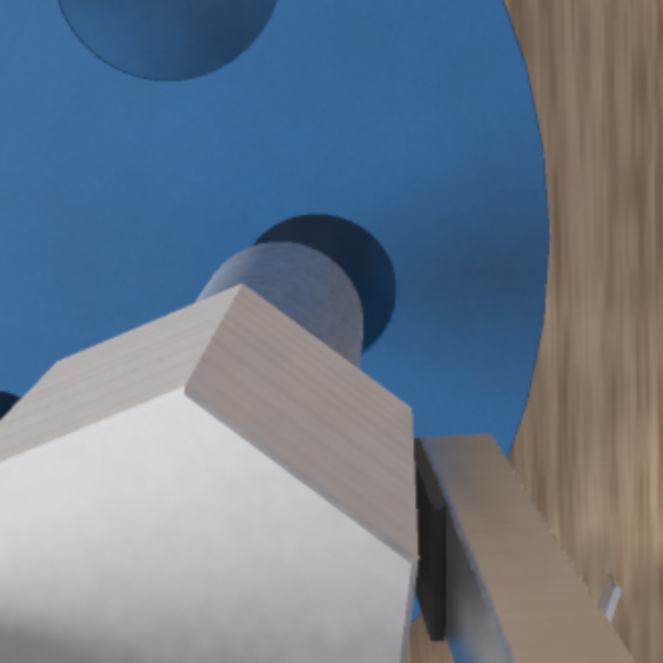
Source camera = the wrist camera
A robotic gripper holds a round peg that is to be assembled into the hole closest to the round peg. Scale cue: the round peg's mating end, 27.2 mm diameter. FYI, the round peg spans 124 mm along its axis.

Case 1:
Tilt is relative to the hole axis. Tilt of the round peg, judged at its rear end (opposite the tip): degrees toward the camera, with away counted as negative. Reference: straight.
4°

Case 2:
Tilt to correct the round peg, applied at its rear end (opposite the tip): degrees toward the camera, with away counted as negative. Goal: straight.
-4°

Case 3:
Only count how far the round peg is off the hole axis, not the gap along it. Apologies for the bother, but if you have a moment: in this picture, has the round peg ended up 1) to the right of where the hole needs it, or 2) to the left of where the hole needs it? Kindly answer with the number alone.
2

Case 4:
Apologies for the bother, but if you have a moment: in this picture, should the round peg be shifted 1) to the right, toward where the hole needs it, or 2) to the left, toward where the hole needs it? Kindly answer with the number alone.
1

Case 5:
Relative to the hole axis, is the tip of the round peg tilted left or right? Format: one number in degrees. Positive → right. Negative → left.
4

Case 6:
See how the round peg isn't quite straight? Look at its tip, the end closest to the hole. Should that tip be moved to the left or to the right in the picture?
Left

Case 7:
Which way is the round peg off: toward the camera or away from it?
Toward the camera, 1 mm.

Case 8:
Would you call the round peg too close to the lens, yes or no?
Yes

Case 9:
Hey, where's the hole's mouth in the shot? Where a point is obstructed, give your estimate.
(316, 292)

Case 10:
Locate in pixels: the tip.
(280, 323)

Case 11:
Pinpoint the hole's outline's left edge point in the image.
(236, 295)

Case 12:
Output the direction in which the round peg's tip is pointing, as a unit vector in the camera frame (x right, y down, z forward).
[0.13, -0.10, 0.99]

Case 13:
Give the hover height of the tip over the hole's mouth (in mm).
22 mm

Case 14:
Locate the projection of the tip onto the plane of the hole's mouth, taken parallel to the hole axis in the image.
(280, 288)

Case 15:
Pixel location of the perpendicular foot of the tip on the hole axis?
(319, 327)
